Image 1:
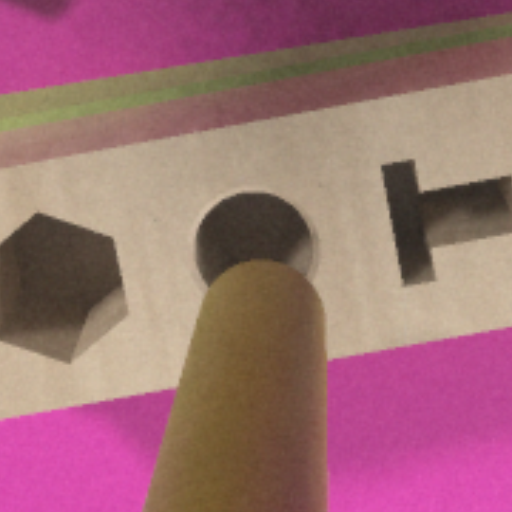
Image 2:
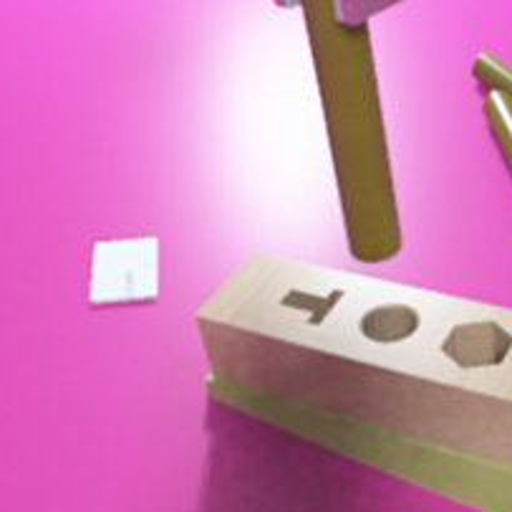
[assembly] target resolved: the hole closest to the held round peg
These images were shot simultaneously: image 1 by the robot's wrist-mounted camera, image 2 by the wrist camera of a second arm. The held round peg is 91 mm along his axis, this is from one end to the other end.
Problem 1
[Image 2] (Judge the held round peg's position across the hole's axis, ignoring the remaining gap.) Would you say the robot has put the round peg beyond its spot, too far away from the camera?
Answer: Yes

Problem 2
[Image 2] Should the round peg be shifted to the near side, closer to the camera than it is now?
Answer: Yes

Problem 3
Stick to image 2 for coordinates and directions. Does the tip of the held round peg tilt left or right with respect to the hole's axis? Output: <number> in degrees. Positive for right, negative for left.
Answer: +1

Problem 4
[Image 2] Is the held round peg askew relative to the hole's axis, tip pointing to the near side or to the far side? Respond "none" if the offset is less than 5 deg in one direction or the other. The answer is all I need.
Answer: none

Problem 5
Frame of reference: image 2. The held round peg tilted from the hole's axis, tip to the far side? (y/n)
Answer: yes
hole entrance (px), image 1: [253, 251]
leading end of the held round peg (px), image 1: [262, 323]
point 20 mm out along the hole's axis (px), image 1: [249, 302]
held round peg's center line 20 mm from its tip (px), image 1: [254, 380]
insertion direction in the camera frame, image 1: [0.00, -0.10, 1.00]
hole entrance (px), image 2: [389, 322]
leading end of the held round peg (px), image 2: [375, 245]
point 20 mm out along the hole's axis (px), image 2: [381, 265]
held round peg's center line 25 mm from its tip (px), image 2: [362, 169]
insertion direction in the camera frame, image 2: [0.14, 0.81, 0.57]
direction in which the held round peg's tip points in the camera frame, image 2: [0.16, 0.77, 0.62]
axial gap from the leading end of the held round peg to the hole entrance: 26.0 mm
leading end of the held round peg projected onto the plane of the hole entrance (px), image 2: [386, 319]
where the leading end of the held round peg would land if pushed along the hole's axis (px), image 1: [265, 254]
